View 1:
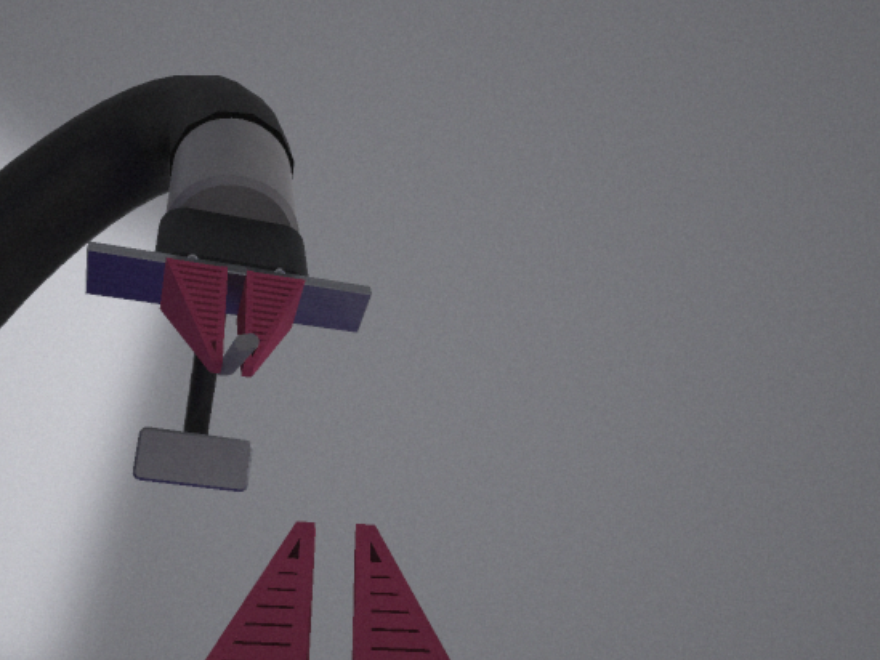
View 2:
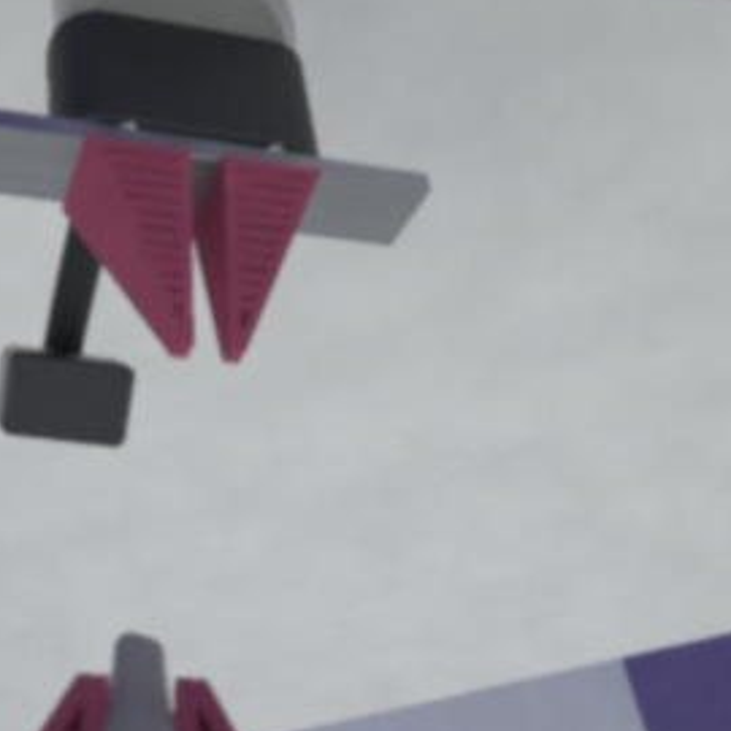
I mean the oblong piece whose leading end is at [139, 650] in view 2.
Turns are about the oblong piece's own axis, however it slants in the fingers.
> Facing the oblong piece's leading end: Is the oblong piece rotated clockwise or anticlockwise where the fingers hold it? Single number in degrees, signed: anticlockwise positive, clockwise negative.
15.7
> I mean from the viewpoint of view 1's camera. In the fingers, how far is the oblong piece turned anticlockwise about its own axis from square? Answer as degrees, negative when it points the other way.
15.7
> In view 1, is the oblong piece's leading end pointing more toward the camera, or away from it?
toward
